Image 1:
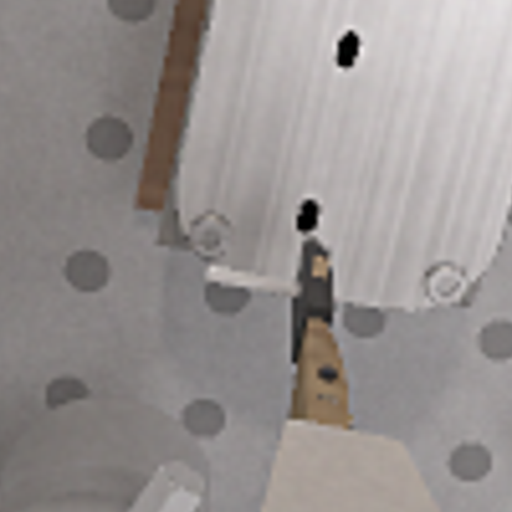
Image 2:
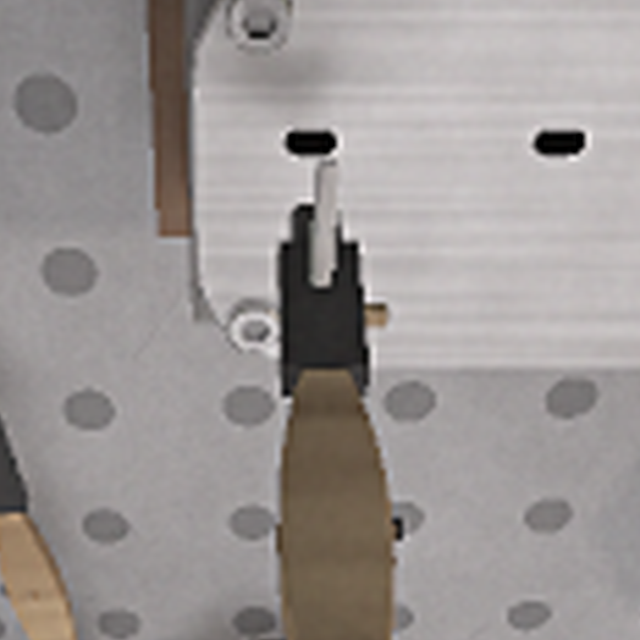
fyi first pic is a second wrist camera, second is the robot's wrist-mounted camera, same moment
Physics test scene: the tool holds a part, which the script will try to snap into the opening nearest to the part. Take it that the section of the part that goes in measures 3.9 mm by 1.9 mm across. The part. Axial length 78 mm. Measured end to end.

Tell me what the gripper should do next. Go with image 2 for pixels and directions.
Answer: It's lined up and straight, so push it straight in.
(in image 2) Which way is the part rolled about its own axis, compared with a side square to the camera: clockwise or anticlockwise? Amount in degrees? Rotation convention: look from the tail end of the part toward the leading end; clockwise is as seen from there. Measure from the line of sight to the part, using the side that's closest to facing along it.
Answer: Unclear from this view: somewhere between 22° clockwise and 7° anticlockwise. I'd look again from closer, or from another side.
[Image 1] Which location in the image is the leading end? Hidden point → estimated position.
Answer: (309, 252)
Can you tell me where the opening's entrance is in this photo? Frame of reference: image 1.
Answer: (308, 217)
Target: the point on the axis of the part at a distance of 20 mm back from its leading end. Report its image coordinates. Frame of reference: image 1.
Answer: (313, 336)
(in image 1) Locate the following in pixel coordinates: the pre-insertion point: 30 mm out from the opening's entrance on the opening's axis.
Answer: (313, 334)
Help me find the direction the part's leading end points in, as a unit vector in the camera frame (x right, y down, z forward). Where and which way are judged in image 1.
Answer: [-0.02, -0.25, 0.97]
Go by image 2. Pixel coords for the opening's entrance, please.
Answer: (310, 142)
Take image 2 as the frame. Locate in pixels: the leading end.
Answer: (314, 214)
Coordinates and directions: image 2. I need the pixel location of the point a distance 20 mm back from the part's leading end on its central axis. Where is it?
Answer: (324, 380)
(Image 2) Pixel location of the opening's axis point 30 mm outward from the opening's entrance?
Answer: (324, 377)
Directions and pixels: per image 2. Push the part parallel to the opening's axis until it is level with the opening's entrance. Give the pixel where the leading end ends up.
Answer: (310, 142)
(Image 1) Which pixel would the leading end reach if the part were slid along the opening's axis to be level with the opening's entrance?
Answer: (308, 217)
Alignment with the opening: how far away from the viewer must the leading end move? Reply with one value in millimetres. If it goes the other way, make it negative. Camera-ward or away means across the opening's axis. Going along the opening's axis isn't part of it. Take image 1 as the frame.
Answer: 0
